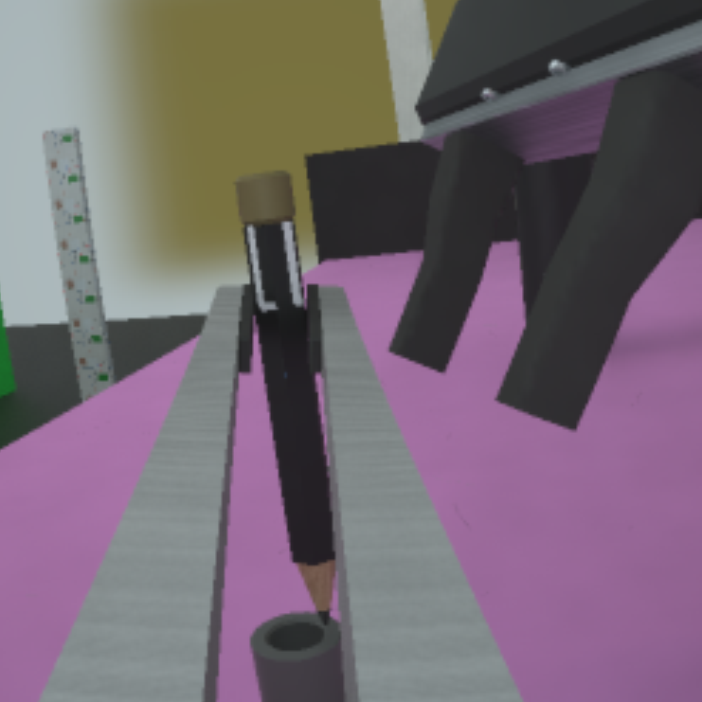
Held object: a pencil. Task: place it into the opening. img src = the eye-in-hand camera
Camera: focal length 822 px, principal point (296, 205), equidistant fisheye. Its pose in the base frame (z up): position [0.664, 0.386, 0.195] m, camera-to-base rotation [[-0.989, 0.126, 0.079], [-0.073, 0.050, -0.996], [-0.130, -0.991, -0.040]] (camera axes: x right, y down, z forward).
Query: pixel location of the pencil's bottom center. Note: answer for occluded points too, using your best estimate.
(326, 624)
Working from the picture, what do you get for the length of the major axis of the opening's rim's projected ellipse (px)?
56 px
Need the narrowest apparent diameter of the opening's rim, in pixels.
28 px
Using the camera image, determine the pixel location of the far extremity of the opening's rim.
(294, 620)
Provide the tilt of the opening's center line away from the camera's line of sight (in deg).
58°
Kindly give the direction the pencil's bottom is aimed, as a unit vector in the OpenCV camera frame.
[0.13, 0.99, 0.04]
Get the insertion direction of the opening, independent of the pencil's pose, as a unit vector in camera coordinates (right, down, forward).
[0.13, 0.99, 0.04]
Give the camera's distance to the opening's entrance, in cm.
18.1 cm
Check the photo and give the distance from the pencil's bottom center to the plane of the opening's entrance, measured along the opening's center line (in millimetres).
0.8 mm
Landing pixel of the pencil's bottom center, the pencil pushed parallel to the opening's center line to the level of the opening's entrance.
(326, 627)
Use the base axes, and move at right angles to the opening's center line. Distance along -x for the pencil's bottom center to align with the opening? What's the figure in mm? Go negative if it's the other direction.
-6.3
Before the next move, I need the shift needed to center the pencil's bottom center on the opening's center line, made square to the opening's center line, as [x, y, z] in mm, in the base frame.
[6.3, 2.0, 0.0]
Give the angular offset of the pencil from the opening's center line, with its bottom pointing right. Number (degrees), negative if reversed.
0
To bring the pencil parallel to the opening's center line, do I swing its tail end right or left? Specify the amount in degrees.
0°
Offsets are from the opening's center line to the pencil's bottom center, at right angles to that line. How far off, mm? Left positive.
-6.6 mm
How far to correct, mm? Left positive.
6.6 mm
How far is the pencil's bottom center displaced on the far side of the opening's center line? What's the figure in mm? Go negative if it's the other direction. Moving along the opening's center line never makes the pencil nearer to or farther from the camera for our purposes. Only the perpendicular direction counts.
+1.1
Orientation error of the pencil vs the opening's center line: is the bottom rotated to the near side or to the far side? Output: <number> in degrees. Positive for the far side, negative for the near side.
0
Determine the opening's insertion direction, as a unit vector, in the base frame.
[0.00, 0.00, -1.00]
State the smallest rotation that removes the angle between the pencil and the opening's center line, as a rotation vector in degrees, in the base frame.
[0, 0, 0]
